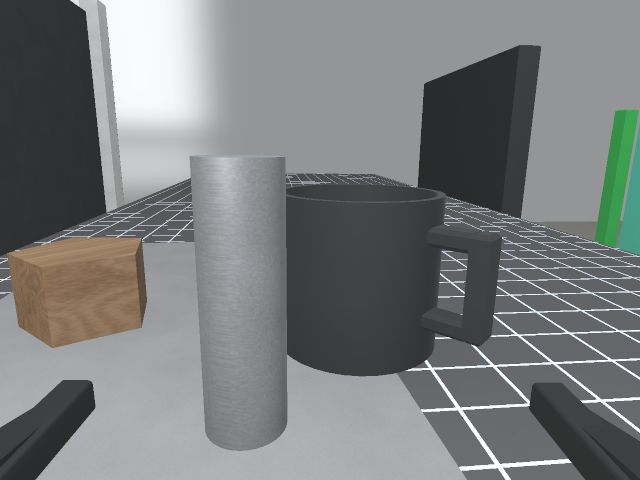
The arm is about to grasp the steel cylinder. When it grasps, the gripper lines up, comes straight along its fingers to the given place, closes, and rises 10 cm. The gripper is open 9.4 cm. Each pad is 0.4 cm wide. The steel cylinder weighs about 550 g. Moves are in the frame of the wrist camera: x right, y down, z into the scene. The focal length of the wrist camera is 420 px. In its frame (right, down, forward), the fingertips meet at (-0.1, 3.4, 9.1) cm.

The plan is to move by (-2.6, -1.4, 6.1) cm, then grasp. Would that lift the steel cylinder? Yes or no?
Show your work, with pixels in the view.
Open fingertips: (112, 292) and (373, 294)
Their height above the table: 4.9 cm
Way in: clear.
The fingers overlap it by 2.1 cm from their tips.
Width at the pads: 3.0 cm
Once gripped, the pads press on it head-on.
Weight: about 550 g
Center of mass: (243, 298)
The pads can hold that.
Answer: Yes
